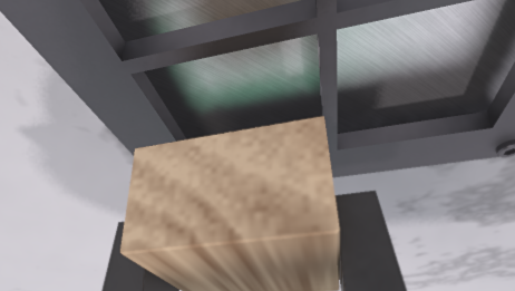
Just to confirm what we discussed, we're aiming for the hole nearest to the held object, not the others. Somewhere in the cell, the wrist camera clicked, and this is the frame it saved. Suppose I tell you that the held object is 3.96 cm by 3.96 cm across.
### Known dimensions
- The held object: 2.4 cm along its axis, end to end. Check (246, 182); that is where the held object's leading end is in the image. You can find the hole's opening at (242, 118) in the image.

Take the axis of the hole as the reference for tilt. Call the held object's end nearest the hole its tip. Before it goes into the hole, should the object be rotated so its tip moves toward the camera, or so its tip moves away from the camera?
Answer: It should be rotated so its tip moves toward the camera.

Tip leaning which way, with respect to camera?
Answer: Away from the camera.

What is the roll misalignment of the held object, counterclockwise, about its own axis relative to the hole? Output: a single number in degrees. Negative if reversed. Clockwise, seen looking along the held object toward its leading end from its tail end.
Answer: 0.0

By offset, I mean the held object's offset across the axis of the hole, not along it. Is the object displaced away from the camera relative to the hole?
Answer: Yes

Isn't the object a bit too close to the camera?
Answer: No
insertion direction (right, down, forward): [0.00, -0.92, 0.39]
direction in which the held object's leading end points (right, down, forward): [-0.01, -0.91, 0.42]
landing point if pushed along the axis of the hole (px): (245, 130)
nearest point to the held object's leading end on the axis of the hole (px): (242, 171)
